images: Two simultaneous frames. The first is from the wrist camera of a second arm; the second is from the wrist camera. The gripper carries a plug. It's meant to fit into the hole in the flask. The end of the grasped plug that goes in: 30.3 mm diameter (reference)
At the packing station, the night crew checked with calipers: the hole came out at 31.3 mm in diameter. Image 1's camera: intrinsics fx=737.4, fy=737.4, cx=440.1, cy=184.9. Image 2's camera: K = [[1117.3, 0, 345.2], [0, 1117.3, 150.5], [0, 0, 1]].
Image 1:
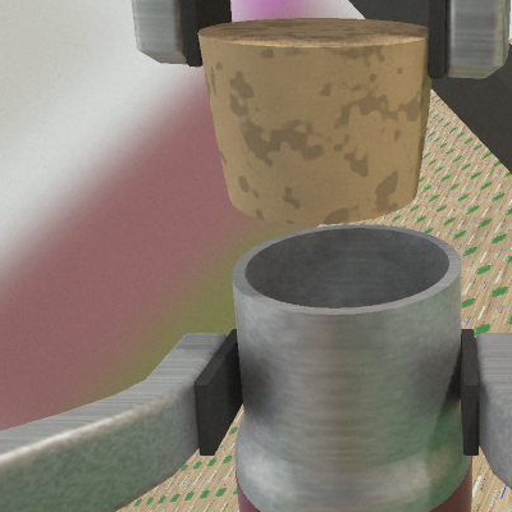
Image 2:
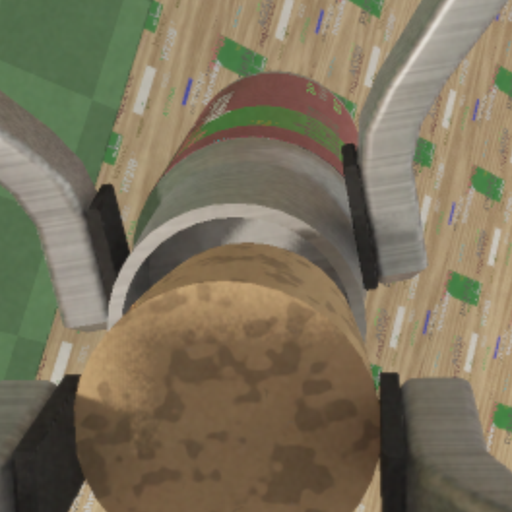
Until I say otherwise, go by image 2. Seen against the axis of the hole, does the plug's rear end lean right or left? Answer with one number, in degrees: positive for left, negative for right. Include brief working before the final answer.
Leading end at (249, 348)
20 mm back along its center line: (230, 416)
If it were straight, that would be at (235, 420)
The difference has a component of 5.6 px left
At about 9.37 px/mm, that's 5.6 / 9.37 = 0.6 mm
Its rear end leans asin(0.6 / 20) = 2° that way, so its leading end points right
So: 2
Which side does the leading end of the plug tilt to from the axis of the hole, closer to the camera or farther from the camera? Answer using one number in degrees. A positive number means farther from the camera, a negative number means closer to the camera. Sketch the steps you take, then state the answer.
Leading end at (249, 348)
20 mm back along its center line: (230, 416)
If it were straight, that would be at (235, 420)
The difference has a component of 3.7 px closer to the camera
At about 8.66 px/mm, that's 3.7 / 8.66 = 0.4 mm
Its rear end leans asin(0.4 / 20) = 1° that way, so its leading end points farther from the camera
So: 1
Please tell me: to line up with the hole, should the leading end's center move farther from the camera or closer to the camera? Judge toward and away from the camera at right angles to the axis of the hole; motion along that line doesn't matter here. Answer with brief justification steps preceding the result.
Image 2: leading end at (249, 348), hole at (237, 328)
Image 1: leading end at (325, 190), hole at (348, 262)
Let g be the gap along the axis, d the offset away from image 2's camera, and s the offset to the right in image 2
s ≈ 2.0 mm
In image 2 it looks 2.1 mm out along the axis: 0.37 g + 0.93 d - 0.02 s = 2.1
In image 1 it looks 10.8 mm out along the axis: 0.92 g + 0.34 d + 0.19 s = 10.8
Solving: g = 12.3 mm, d = -2.6 mm
So: farther
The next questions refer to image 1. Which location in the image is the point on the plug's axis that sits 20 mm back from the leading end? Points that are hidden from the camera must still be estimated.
(320, 55)
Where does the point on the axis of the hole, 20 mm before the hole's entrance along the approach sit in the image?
(343, 137)
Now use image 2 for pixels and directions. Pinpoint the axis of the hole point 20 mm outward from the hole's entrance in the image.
(223, 390)
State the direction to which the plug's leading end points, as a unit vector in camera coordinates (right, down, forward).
[0.01, -0.19, 0.98]
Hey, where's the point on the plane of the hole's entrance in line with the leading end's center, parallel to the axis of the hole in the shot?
(255, 313)
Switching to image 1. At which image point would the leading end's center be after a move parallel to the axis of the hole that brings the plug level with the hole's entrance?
(328, 267)
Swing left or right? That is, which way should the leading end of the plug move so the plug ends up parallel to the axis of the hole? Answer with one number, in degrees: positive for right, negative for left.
1
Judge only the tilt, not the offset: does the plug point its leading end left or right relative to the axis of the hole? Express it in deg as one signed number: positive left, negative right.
1
